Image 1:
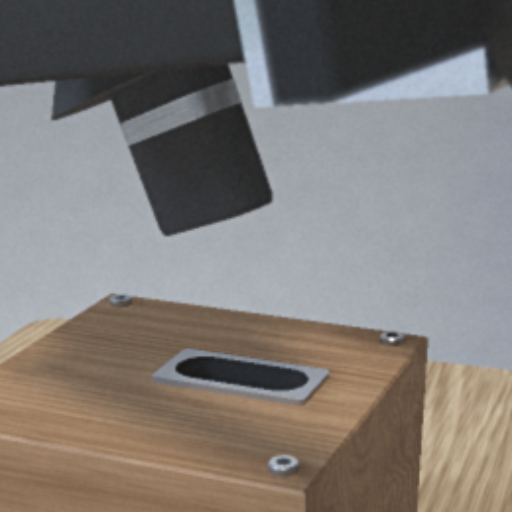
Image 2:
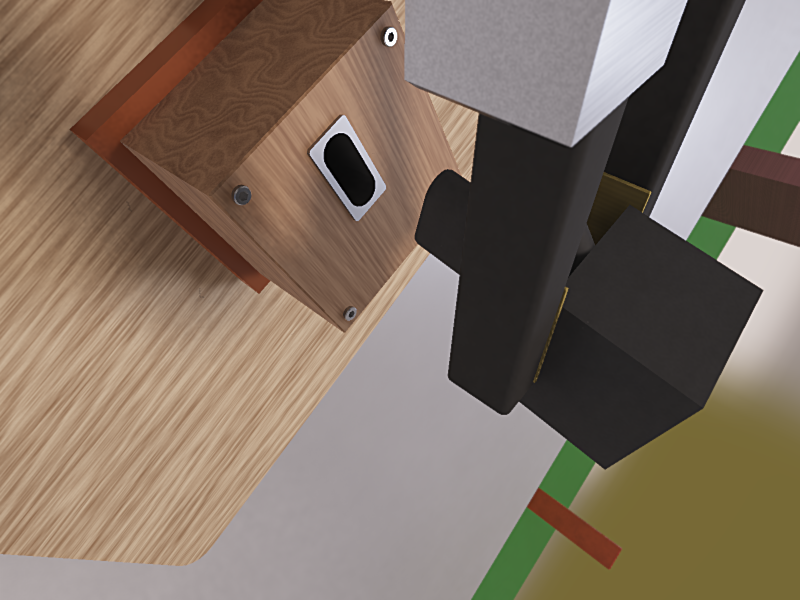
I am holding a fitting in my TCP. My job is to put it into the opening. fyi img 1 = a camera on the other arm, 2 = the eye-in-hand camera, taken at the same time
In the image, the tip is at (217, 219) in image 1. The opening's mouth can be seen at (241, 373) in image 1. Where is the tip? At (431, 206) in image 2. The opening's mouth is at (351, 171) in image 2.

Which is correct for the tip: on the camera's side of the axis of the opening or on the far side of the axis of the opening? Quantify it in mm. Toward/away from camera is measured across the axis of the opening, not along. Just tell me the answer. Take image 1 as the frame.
Camera's side, 0.1 mm

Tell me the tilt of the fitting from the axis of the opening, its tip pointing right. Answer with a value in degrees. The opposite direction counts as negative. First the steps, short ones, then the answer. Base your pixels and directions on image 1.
Tip at (217, 219)
20 mm back along its center line: (172, 94)
If it were straight, that would be at (213, 88)
The difference has a component of 41.8 px left
At about 6.54 px/mm, that's 41.8 / 6.54 = 6.4 mm
Its rear end leans asin(6.4 / 20) = 19° that way, so its tip points right
So: 19

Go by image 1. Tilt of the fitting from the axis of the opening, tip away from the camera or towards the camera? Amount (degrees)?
Towards, 11 degrees

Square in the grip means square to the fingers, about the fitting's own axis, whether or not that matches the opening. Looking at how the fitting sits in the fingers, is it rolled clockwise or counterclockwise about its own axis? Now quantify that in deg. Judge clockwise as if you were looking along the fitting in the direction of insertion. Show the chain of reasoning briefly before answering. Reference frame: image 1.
Across its tip, its midline runs from (197, 228) to (236, 210)
Square in the fingers, that would run from (197, 228) to (236, 210)
So it's rolled about 0°
So: 0 degrees

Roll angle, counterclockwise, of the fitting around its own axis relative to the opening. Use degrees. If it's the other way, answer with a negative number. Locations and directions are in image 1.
-21

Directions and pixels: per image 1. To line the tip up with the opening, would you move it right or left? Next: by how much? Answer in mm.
Right, 3.3 mm

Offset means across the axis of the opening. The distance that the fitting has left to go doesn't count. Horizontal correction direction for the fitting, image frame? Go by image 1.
right
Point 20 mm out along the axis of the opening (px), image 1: (238, 259)
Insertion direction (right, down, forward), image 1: [0.00, 0.87, 0.50]
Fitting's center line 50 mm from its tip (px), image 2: (608, 333)
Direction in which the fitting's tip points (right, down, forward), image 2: [-0.76, -0.60, 0.26]
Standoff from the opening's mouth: 26.7 mm
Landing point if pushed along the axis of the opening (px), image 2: (359, 175)
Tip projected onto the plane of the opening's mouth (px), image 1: (222, 373)

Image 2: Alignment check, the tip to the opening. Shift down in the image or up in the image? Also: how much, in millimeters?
Up, 0.1 mm
